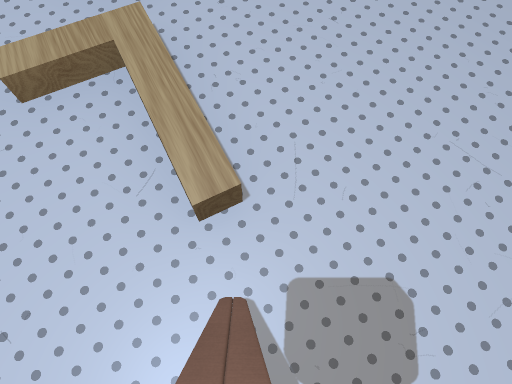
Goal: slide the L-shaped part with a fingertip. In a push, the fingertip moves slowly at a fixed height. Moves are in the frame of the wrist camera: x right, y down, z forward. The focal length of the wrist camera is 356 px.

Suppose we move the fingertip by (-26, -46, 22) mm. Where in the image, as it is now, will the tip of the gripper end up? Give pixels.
(182, 191)

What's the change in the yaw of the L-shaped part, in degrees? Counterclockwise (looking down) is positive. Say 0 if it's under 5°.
0
